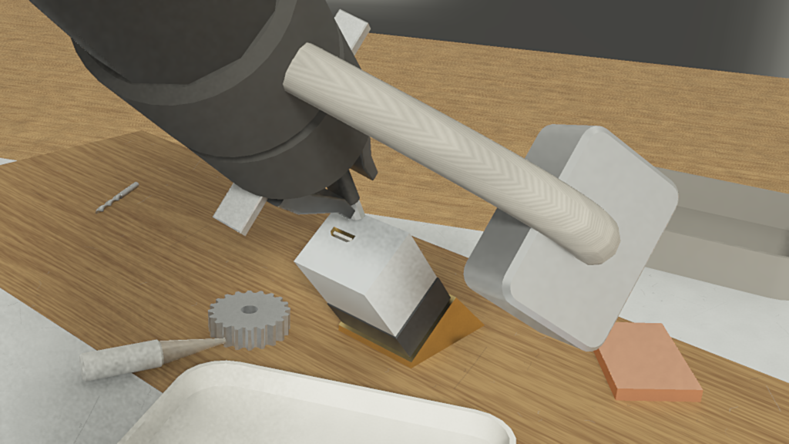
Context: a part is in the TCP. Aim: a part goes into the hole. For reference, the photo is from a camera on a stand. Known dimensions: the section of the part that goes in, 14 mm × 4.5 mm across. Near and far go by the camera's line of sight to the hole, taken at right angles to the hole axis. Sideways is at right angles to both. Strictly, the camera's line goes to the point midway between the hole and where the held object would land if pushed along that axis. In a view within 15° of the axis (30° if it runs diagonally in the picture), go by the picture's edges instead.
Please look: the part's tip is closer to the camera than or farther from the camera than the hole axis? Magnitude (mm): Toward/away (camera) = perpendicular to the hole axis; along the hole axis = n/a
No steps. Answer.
2.0 mm farther
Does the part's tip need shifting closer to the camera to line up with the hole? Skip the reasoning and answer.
Yes
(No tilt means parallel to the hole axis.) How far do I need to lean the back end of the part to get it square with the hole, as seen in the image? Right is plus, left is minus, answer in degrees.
-11°
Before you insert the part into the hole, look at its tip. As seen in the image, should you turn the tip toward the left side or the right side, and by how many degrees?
The right side, 11 degrees
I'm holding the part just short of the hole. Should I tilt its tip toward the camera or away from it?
Away from the camera.
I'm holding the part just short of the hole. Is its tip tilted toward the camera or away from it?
Toward the camera.
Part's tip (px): (352, 216)
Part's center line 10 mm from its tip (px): (345, 198)
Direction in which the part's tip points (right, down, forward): [0.30, 0.82, 0.49]
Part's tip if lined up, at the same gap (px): (338, 229)
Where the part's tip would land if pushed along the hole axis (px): (356, 221)
